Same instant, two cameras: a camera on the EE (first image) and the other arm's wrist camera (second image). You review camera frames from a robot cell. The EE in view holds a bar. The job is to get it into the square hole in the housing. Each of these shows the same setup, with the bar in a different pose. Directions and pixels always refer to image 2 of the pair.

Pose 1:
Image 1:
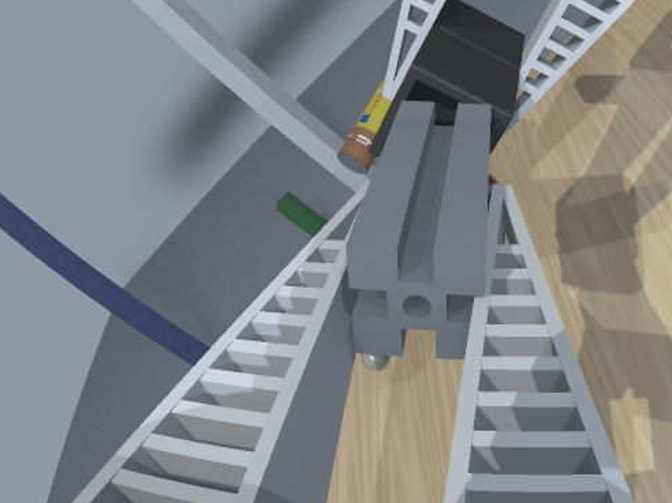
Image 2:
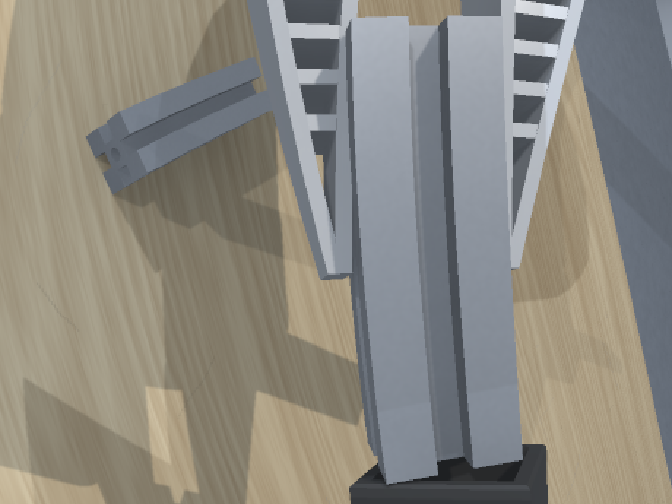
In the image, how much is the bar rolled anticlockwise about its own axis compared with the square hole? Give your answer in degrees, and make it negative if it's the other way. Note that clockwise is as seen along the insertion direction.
25.3
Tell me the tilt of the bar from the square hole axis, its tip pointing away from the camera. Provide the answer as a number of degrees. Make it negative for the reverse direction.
5.8
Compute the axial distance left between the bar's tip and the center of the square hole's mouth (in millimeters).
1.3 mm

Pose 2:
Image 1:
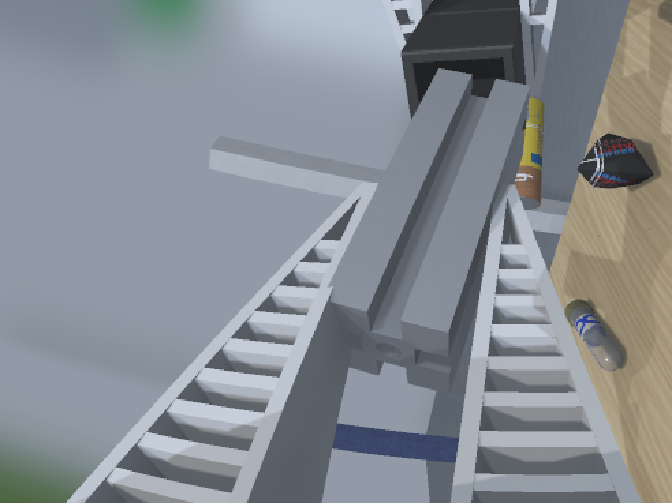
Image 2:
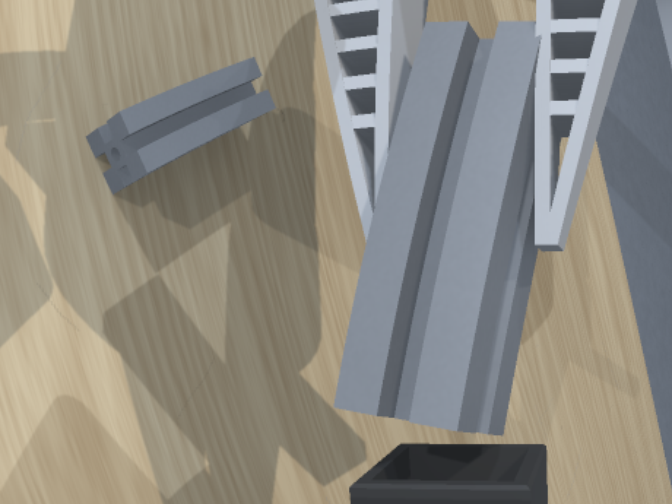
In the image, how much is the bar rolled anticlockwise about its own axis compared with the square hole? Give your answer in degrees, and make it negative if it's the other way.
-11.2
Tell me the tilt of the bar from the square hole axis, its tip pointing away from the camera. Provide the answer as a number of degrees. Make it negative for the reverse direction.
-9.7
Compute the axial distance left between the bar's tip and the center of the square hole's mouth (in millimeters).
4.6 mm

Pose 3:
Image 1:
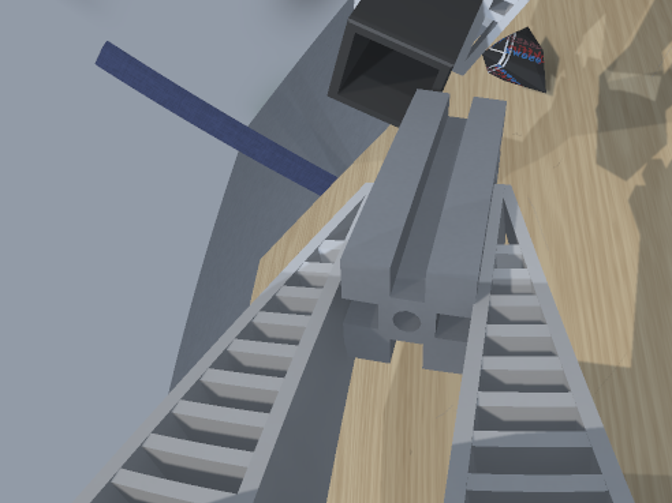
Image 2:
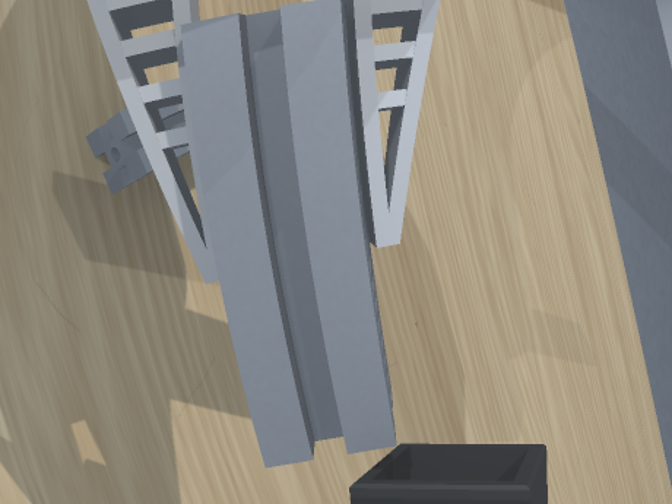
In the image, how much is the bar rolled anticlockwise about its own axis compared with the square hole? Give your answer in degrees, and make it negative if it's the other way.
17.0
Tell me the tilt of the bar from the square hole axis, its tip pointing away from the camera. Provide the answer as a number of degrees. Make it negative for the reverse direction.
16.9
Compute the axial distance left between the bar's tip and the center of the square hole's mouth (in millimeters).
4.3 mm

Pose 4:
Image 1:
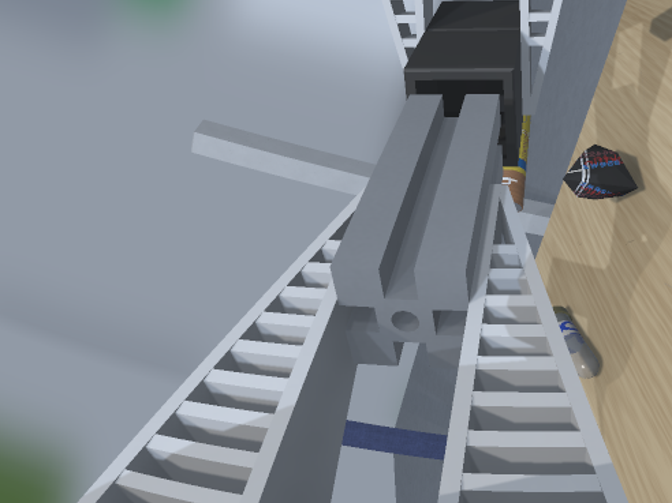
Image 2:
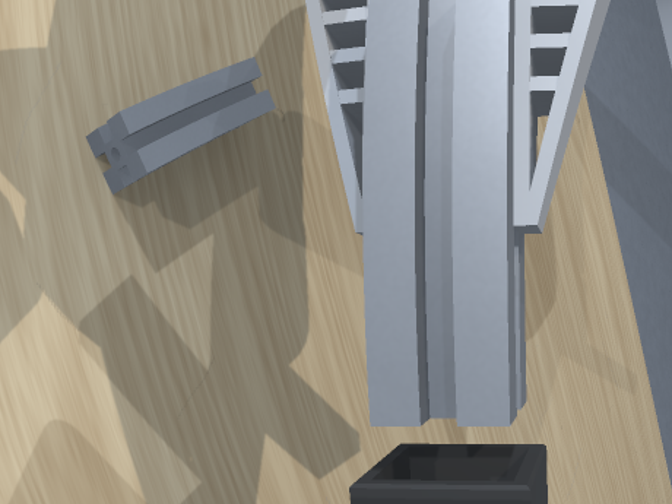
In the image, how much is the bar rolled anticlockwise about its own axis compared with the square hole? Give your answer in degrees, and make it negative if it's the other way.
0.0
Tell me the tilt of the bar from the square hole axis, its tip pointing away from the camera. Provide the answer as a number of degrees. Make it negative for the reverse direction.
0.0
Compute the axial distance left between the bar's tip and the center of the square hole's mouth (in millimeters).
5.7 mm
